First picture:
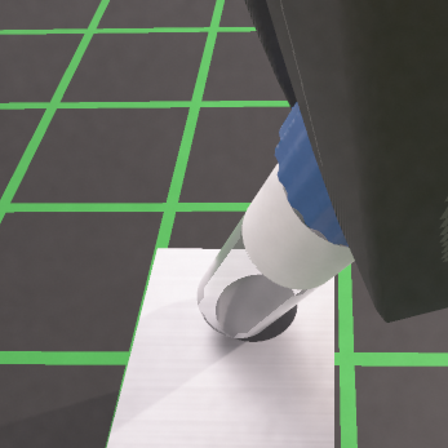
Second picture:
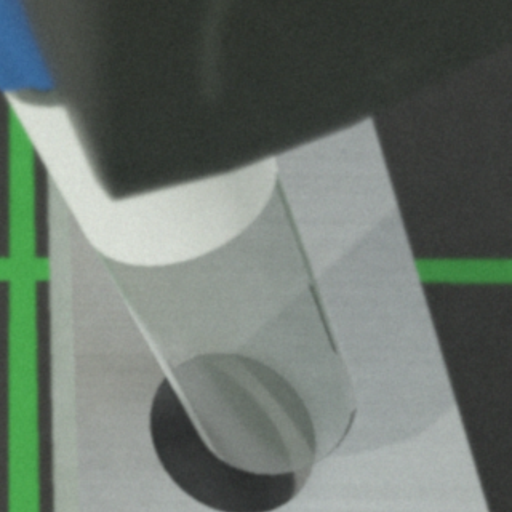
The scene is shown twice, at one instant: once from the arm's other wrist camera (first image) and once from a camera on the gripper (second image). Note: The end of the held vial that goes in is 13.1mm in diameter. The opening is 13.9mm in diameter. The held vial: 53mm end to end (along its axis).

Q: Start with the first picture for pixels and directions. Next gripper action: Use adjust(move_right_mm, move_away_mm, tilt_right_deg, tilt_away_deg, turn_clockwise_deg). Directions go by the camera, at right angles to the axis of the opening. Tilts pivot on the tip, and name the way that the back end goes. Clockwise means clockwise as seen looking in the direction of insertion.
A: adjust(3.2, 0.1, -20, 22, 0)
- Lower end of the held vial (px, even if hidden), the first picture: [235, 300]
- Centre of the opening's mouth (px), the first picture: [256, 306]
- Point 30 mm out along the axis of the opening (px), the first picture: [230, 168]
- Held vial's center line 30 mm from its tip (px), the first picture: [308, 223]
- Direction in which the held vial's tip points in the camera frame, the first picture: [-0.40, 0.29, 0.87]
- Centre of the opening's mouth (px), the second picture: [231, 429]
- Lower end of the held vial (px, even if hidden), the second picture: [275, 406]
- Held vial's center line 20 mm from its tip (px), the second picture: [201, 247]
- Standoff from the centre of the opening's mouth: 0.0031 m
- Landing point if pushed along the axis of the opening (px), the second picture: [266, 419]
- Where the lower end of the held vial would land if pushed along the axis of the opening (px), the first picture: [238, 311]
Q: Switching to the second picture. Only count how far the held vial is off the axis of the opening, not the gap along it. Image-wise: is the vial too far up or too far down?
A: Too far up
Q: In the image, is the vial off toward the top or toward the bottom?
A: Top
